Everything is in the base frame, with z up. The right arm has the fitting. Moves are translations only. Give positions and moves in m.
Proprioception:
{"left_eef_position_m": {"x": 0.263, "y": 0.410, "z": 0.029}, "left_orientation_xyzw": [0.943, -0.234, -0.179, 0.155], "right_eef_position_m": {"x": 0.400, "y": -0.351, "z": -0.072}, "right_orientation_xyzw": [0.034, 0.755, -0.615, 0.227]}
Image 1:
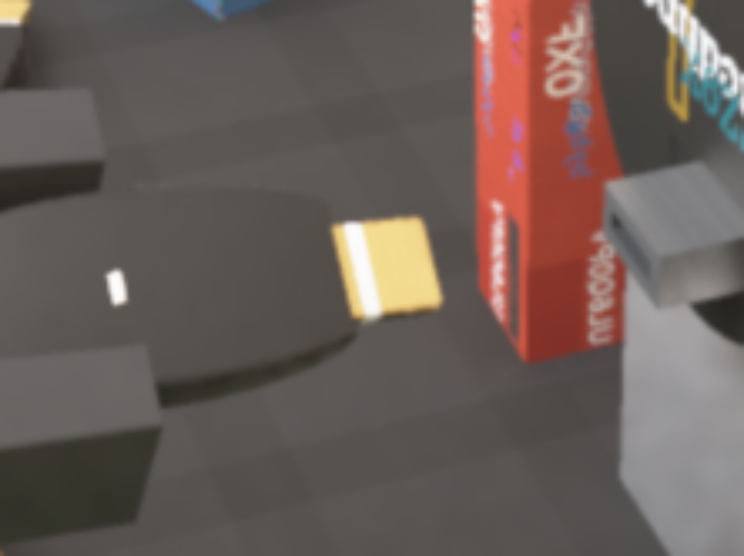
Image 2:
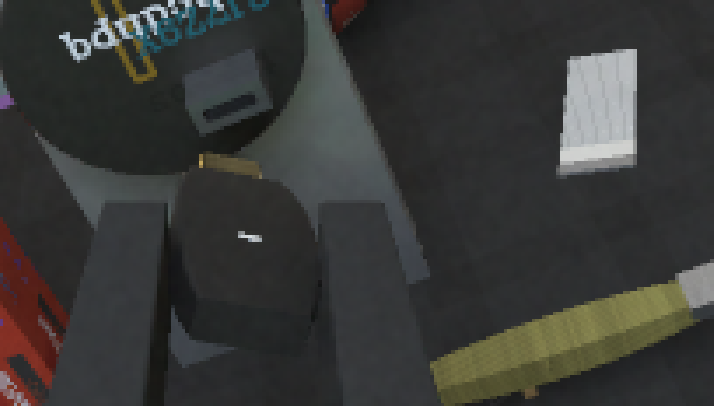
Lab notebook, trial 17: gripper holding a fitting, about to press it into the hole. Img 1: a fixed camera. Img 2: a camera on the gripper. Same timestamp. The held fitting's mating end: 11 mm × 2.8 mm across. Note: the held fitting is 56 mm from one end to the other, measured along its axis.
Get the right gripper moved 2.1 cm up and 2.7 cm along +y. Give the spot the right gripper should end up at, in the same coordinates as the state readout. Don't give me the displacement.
{"x": 0.400, "y": -0.324, "z": -0.051}
